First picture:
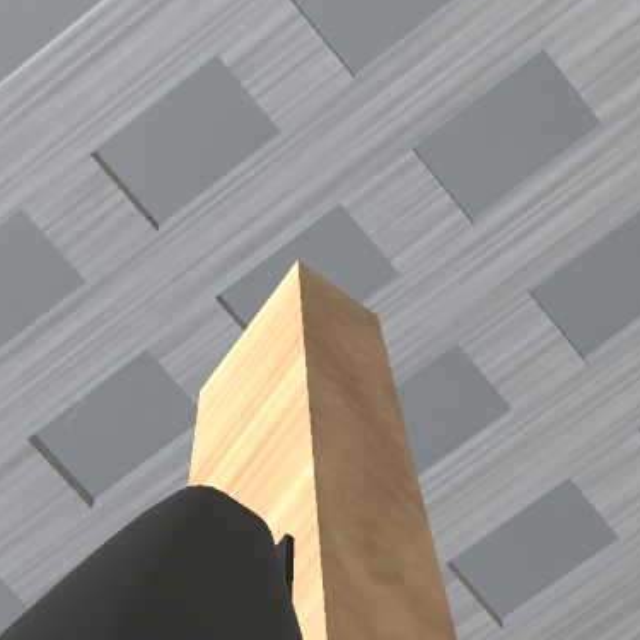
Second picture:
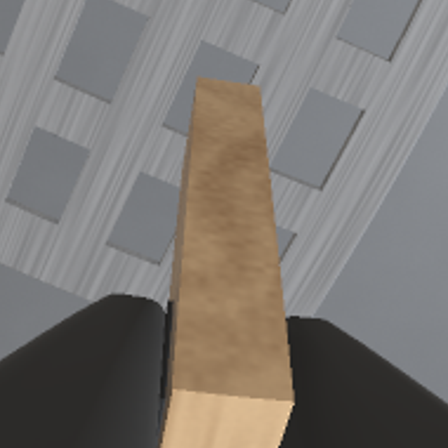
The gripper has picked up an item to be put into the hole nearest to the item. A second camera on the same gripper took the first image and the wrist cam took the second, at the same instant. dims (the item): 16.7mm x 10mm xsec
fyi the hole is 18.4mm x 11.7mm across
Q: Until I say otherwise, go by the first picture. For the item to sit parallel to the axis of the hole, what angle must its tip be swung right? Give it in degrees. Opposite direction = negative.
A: 2.4
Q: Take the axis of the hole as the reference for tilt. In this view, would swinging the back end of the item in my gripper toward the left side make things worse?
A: No
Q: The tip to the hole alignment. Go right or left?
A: right
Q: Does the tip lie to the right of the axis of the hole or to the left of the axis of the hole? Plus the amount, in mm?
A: left, 1.8 mm
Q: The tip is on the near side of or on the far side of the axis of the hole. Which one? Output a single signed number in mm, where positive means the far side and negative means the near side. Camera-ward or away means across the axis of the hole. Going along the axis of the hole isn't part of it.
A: -0.3
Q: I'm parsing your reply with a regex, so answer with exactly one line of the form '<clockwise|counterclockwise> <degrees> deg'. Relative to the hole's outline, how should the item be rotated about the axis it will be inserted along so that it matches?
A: clockwise 15.2 deg
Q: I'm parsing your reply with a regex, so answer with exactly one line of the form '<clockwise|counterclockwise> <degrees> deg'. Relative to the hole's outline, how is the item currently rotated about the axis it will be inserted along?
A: counterclockwise 15.2 deg
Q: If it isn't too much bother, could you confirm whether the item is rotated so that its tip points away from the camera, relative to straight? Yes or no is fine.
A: Yes
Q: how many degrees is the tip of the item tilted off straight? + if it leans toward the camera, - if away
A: -3.9°
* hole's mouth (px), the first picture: (308, 288)
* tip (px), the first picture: (289, 352)
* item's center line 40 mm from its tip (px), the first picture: (299, 586)
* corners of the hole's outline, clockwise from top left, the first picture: (214, 297), (340, 202), (403, 278), (278, 371)
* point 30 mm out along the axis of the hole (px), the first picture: (305, 424)
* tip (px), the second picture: (220, 127)
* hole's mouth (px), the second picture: (209, 96)
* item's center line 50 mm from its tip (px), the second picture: (218, 338)
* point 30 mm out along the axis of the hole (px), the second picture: (208, 165)
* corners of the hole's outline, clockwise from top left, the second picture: (201, 39), (260, 65), (218, 150), (160, 126)
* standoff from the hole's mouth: 16.8 mm
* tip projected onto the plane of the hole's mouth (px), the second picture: (219, 93)
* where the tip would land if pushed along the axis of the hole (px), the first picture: (292, 285)
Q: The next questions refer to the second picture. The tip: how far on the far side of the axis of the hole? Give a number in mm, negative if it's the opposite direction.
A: -0.5
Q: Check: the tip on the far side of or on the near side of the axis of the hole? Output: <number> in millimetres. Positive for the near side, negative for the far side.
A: 0.5
